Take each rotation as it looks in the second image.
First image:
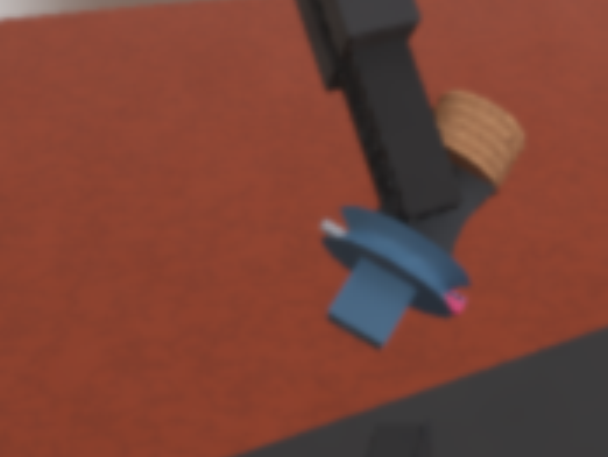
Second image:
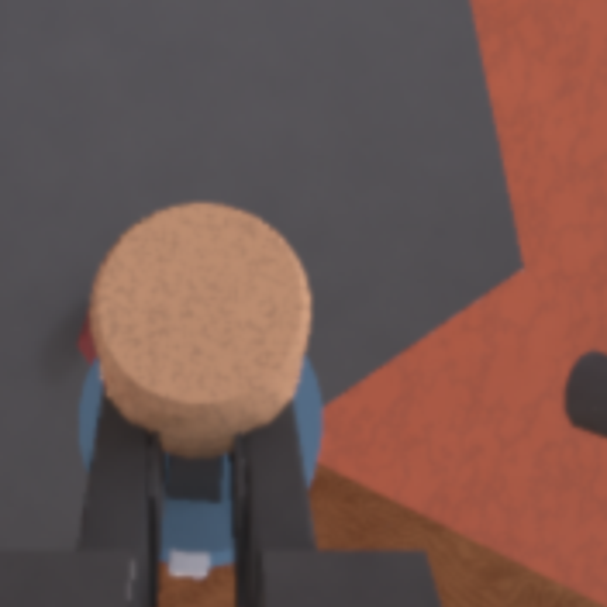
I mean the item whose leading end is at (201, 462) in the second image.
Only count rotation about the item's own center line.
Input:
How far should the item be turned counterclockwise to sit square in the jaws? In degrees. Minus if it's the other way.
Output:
+5.1
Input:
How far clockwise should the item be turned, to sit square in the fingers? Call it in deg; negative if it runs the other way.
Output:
-5.1
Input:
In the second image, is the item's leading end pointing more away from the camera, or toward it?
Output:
Away
